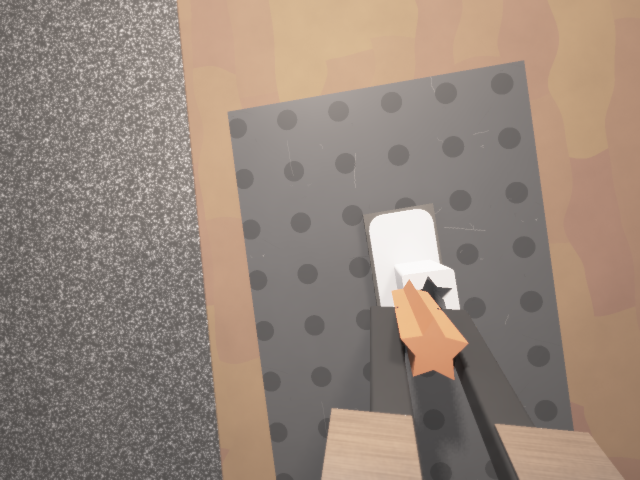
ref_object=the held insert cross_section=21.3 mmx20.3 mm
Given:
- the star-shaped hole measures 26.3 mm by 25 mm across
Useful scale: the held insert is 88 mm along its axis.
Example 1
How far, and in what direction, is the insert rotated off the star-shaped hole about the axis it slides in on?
9.3 degrees clockwise

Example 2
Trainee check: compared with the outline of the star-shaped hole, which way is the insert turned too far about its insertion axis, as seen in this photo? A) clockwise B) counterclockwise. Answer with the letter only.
A

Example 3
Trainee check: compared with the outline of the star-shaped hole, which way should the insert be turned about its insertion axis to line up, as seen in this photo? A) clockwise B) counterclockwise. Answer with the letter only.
B

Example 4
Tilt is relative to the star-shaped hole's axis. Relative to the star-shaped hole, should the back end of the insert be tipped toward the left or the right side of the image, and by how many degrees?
Toward the right side, 1.9 degrees

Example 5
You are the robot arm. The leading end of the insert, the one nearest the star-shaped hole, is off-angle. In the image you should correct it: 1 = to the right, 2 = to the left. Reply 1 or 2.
2

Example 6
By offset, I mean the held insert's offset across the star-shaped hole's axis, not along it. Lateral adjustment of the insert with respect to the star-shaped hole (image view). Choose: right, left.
Right

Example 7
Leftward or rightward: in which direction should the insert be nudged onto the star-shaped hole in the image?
Rightward
